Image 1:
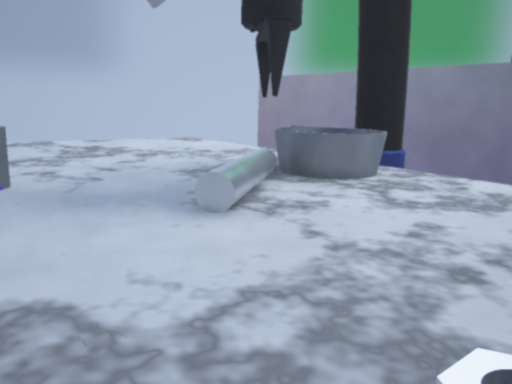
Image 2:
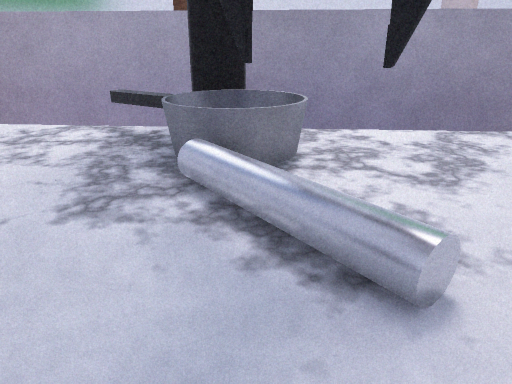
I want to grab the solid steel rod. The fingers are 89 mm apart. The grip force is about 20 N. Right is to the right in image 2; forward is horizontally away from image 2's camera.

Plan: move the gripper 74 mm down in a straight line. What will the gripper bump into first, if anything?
The solid steel rod
